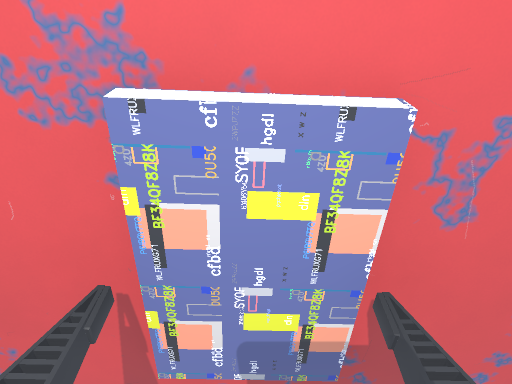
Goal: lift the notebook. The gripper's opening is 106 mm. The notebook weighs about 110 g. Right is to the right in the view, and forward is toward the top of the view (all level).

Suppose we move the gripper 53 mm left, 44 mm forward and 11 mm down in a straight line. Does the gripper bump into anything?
Yes
